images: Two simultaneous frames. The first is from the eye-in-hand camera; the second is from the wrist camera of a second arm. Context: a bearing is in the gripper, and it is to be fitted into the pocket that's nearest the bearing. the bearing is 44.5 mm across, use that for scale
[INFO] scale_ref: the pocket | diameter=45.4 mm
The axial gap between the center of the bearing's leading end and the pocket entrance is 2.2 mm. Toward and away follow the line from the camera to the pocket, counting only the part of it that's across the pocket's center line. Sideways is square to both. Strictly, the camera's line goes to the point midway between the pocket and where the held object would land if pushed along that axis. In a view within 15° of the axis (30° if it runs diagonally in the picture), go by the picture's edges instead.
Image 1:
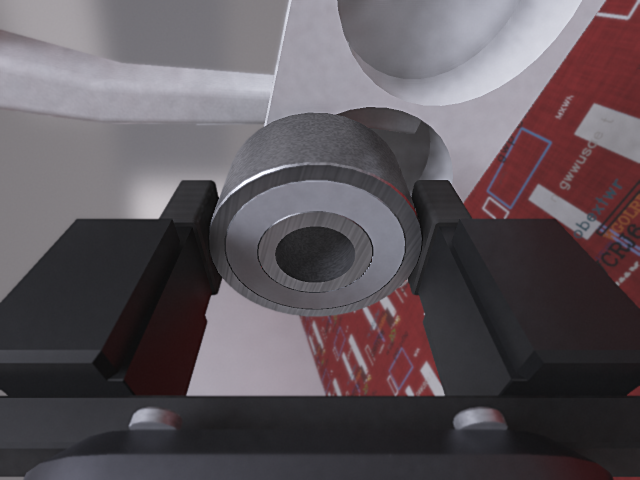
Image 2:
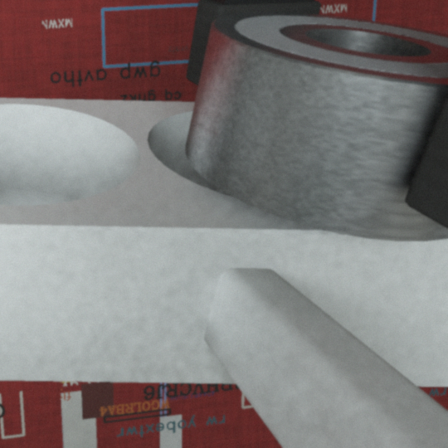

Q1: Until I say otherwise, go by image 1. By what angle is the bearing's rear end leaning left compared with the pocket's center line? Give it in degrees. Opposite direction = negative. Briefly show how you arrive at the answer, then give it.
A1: Leading end at (314,198)
20 mm back along its center line: (315,253)
If it were straight, that would be at (315,250)
The difference has a component of 0.7 px left
At about 4.69 px/mm, that's 0.7 / 4.69 = 0.1 mm
Its rear end leans asin(0.1 / 20) = 0° that way
=> 0

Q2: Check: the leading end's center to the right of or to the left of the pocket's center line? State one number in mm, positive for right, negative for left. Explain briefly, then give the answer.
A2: Leading end at (314,198), pocket at (363,194)
Gap along the axis ≈ 2.2 mm
Pushed straight in, it lands at (314,193)
Its miss has a component of 48.6 px left
Scale that way ≈ 3.81 px/mm
Offset = 48.6 / 3.81 = 12.8 mm
=> -12.8

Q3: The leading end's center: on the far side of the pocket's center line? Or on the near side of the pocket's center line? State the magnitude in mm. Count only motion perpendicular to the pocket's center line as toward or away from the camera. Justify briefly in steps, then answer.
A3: Image 1: leading end at (314,198), pocket at (363,194)
Image 2: leading end at (321,169), pocket at (270,150)
Let g be the gap along the axis, d the offset away from image 1's camera, and s the offset to the right in image 1
s ≈ -12.7 mm
In image 1 it looks -2.0 mm out along the axis: 0.56 g + 0.82 d + 0.11 s = -2.0
In image 2 it looks -1.6 mm out along the axis: 0.93 g + 0.28 d + 0.23 s = -1.6
Solving: g = 2.1 mm, d = -2.1 mm
=> 2.1 mm to the near side

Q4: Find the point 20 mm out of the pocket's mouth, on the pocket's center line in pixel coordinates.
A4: (374,244)

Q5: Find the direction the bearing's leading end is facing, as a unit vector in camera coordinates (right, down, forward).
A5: [0.00, -0.68, 0.74]

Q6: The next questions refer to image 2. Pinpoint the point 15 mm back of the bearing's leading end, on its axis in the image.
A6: (352,81)

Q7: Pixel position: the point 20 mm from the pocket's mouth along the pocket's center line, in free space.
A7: (298,42)

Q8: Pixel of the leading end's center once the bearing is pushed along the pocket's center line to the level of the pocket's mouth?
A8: (317,181)
